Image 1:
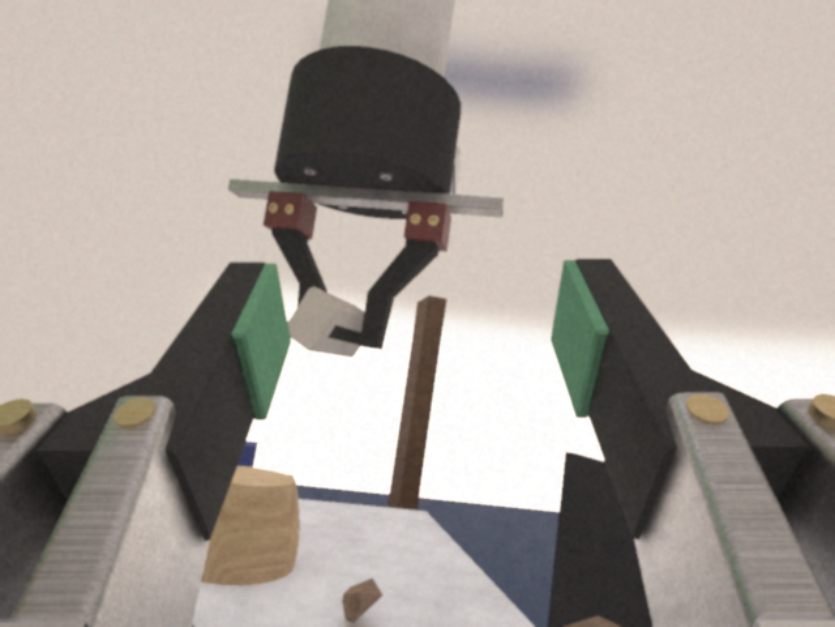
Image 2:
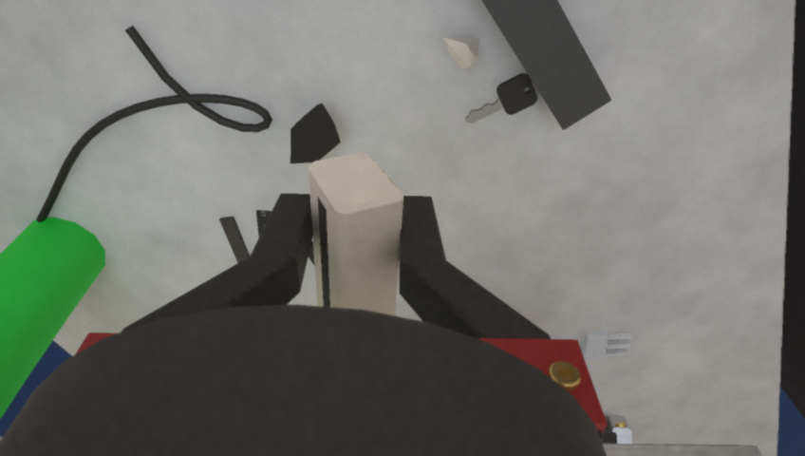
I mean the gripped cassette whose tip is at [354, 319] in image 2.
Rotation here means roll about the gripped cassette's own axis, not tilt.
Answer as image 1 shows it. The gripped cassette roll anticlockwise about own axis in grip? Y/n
no
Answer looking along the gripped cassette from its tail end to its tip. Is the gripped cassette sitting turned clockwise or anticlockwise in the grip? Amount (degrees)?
26° anticlockwise
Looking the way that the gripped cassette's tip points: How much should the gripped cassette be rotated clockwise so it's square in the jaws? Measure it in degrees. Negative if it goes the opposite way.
26
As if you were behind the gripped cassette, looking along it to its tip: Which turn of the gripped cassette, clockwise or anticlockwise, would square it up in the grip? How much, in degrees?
26° clockwise
